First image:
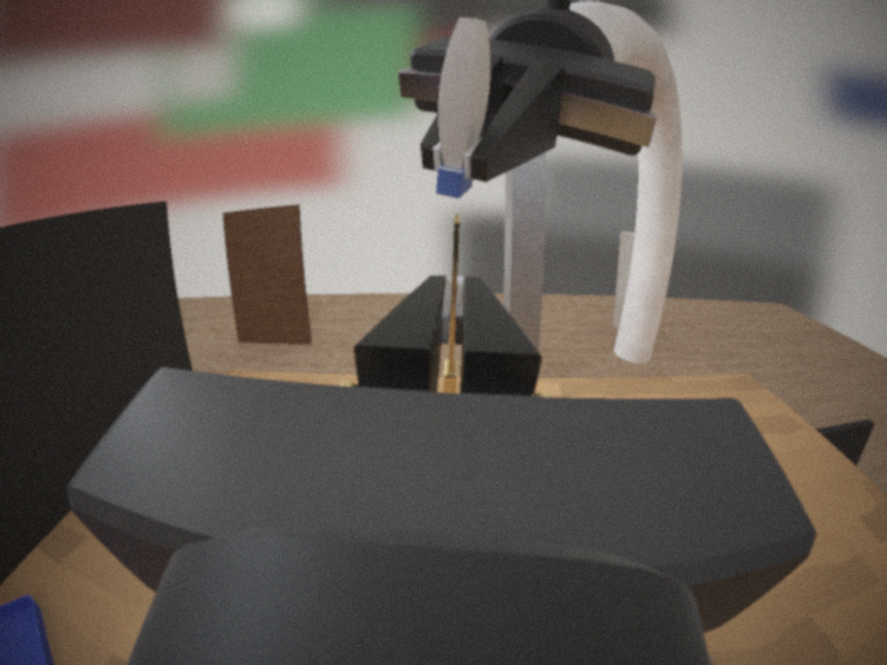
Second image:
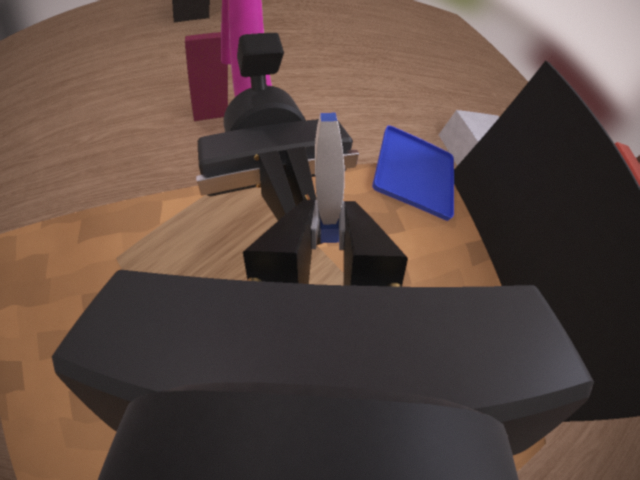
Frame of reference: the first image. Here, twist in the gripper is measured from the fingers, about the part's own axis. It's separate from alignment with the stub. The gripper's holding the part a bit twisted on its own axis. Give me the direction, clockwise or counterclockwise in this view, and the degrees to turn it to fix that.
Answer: Clockwise, 5°
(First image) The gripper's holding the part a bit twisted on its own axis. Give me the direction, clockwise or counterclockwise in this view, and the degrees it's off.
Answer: Counterclockwise, 5°
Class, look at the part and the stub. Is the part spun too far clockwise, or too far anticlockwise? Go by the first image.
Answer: clockwise
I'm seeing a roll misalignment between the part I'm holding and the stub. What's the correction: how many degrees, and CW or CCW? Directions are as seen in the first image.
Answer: 18° CCW
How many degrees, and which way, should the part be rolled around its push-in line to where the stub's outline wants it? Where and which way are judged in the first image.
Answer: 18° counterclockwise.
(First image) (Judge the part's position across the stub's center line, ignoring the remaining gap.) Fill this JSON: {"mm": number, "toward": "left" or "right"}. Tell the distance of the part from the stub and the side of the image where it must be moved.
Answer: {"mm": 1.2, "toward": "right"}
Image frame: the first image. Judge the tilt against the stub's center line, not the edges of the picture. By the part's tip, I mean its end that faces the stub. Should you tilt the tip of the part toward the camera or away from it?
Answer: toward
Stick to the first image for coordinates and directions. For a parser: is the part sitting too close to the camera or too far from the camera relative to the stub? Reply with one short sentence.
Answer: It is too far from the camera.
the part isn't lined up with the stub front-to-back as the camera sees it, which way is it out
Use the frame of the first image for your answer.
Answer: back, away from the camera
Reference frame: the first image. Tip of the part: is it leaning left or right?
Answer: Left.
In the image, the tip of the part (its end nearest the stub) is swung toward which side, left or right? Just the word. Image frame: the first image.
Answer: left
